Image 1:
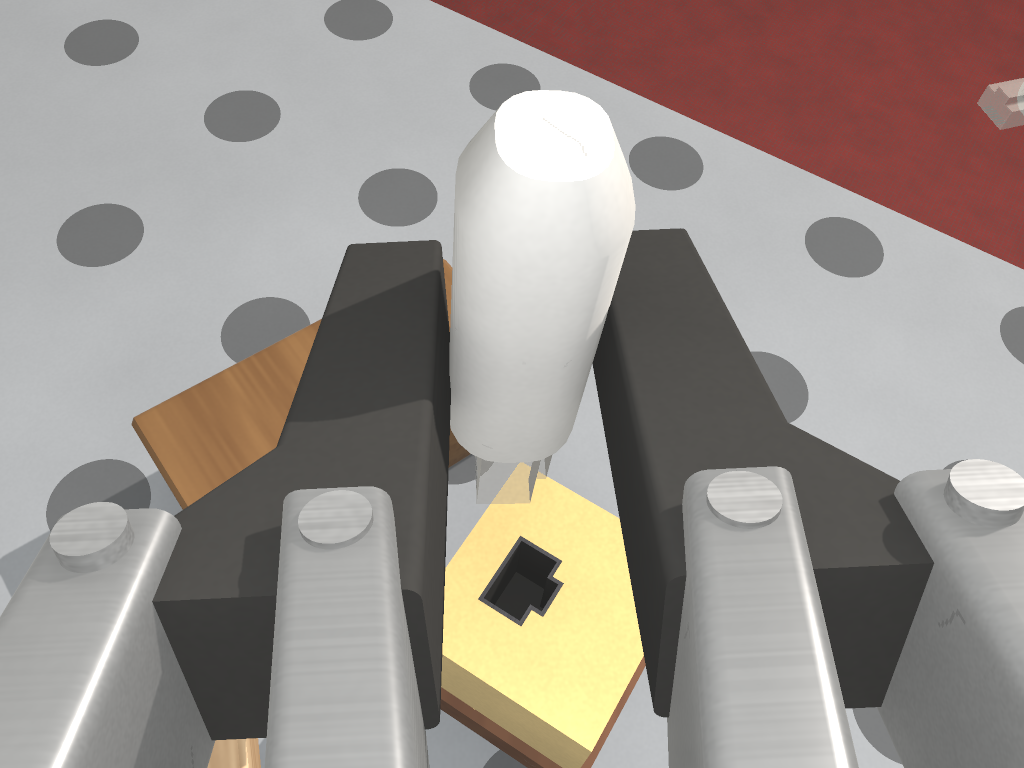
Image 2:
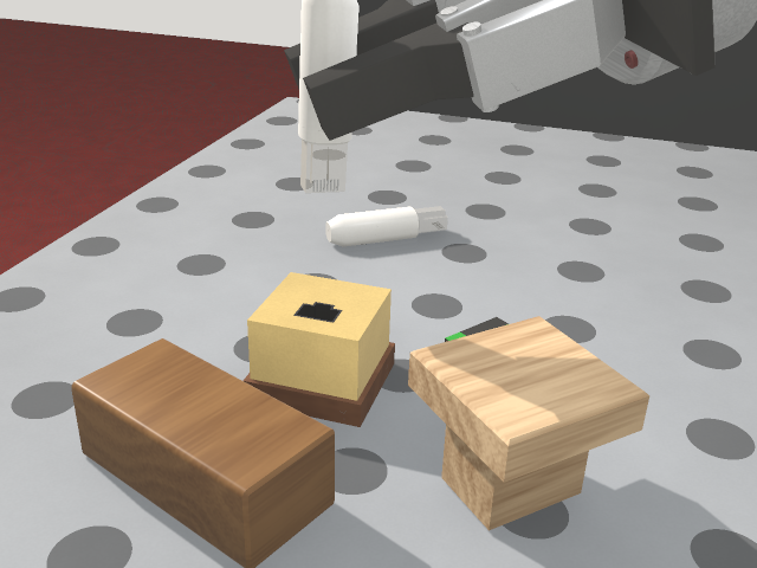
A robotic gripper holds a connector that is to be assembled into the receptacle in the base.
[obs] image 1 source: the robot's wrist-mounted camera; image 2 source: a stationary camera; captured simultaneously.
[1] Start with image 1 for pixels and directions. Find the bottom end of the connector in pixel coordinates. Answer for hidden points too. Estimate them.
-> (501, 461)
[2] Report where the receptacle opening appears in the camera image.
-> (520, 579)
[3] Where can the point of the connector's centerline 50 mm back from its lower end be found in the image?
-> (544, 198)
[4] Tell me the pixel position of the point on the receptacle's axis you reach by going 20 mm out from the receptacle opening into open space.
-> (529, 533)
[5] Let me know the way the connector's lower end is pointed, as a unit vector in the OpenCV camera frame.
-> [-0.08, 0.49, 0.87]
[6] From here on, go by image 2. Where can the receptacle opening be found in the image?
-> (318, 312)
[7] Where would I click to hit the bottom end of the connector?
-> (322, 188)
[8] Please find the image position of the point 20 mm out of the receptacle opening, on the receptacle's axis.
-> (317, 256)
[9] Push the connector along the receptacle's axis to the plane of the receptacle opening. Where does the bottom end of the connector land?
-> (322, 321)
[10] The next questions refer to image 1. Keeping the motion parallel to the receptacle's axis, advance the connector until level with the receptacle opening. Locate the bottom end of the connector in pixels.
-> (488, 582)
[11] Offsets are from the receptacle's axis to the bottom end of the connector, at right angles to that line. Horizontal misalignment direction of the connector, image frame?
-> left
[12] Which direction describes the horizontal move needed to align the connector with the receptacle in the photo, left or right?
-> Right
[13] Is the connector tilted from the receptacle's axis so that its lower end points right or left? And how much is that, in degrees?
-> Left, 1°
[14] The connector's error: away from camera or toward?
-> Toward the camera.
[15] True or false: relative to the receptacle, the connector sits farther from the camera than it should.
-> False
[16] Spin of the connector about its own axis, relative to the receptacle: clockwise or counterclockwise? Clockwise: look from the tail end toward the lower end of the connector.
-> Counterclockwise
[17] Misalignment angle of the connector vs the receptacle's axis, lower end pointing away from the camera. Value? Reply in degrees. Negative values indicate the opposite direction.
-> 2
